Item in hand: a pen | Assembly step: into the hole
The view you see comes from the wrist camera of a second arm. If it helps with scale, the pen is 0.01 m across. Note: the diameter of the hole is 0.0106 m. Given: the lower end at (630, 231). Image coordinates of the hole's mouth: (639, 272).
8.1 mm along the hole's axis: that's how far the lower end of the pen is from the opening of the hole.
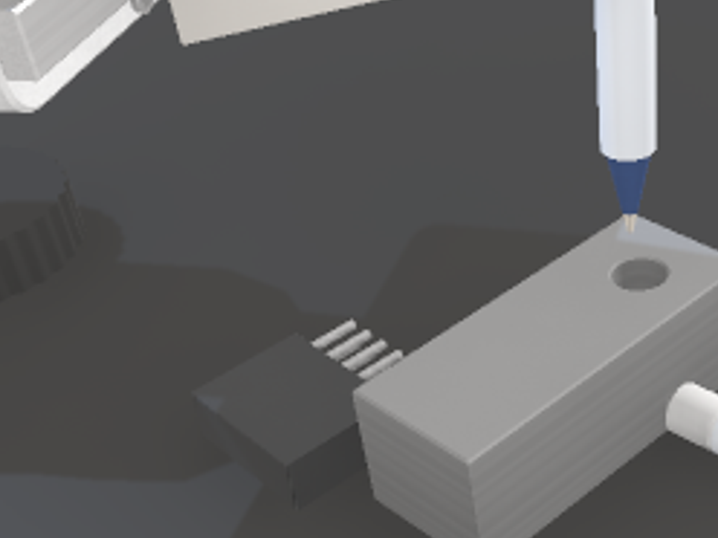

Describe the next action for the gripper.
Move the pen 1 mm right and 2 mm closer to the camera. Then push it straight in.

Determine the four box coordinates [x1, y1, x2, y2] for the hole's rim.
[611, 256, 667, 289]

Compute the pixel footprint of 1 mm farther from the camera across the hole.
3.0

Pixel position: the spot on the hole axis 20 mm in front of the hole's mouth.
(635, 180)

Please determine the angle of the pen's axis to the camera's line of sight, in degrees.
58.7 degrees

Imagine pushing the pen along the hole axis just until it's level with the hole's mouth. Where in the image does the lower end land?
(632, 267)
